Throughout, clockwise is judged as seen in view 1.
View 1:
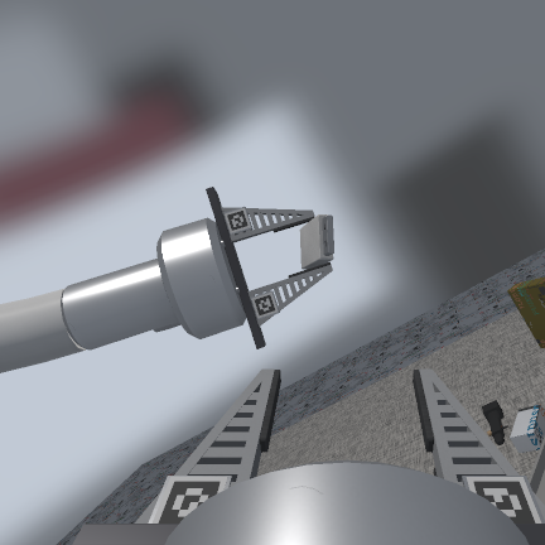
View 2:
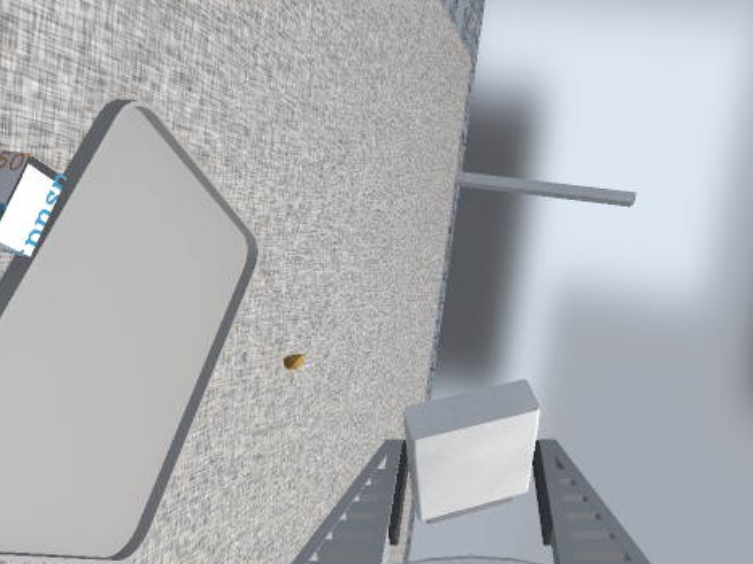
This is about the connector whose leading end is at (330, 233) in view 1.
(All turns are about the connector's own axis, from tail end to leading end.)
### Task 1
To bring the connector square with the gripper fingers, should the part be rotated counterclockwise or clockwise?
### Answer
counterclockwise
